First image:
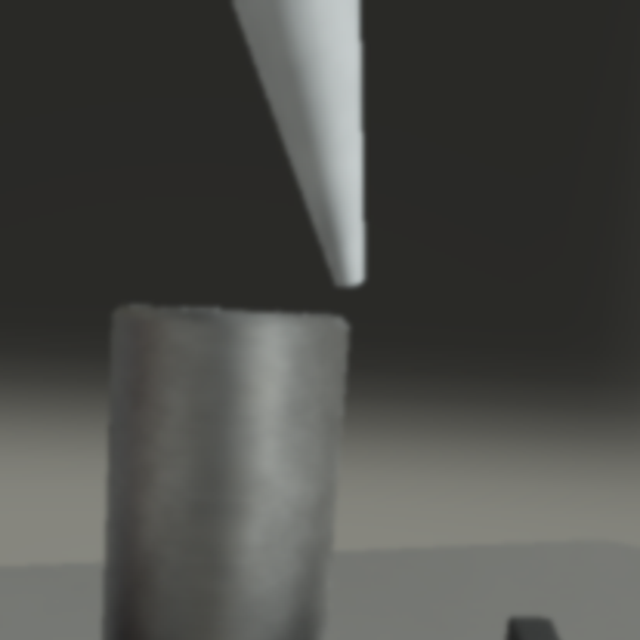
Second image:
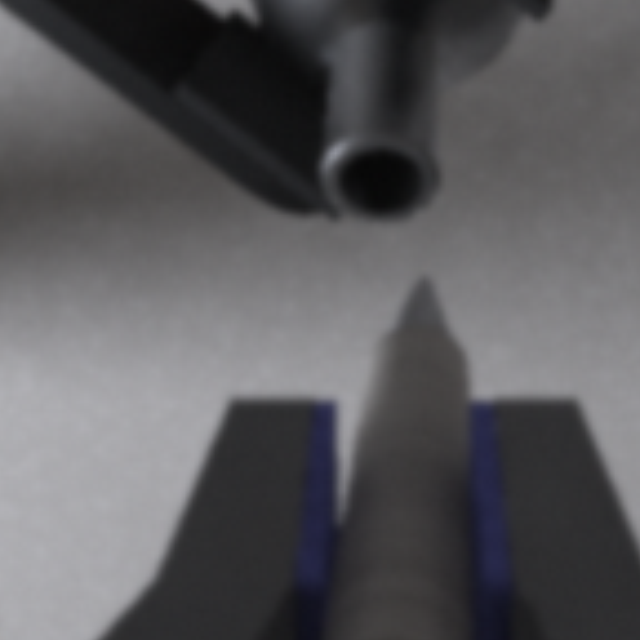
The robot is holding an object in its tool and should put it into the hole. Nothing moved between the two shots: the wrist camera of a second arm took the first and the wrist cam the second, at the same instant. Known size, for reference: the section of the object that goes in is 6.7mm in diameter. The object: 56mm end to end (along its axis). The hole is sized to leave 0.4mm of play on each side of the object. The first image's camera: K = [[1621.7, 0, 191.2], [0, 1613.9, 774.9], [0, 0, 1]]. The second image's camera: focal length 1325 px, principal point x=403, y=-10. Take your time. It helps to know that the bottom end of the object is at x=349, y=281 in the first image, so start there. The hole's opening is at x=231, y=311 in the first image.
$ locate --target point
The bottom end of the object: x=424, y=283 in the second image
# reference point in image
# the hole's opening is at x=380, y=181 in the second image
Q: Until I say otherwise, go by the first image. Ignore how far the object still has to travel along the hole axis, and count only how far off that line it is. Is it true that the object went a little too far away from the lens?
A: Yes

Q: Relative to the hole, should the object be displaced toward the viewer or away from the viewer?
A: Toward the viewer

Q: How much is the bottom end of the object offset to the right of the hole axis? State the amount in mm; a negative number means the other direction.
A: 5.4

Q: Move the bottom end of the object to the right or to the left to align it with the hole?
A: left

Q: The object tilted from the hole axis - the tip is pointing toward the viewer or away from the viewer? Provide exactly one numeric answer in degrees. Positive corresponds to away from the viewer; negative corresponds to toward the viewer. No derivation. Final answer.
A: 16

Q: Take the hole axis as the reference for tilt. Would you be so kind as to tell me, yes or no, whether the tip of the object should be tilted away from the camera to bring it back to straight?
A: No
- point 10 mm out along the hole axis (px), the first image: x=244, y=63
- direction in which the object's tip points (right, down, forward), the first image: [0.23, 0.83, 0.51]
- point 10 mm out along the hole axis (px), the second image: x=377, y=262
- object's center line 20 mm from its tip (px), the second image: x=416, y=386
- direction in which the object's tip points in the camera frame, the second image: [0.04, -0.17, 0.98]
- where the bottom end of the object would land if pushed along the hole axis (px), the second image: x=424, y=270
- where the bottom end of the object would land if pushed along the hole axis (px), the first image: x=347, y=315

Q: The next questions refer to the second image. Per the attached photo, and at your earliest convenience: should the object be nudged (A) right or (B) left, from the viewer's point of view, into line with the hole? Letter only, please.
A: B

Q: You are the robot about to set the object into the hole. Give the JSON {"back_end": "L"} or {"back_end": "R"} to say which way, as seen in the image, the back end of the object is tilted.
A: {"back_end": "L"}
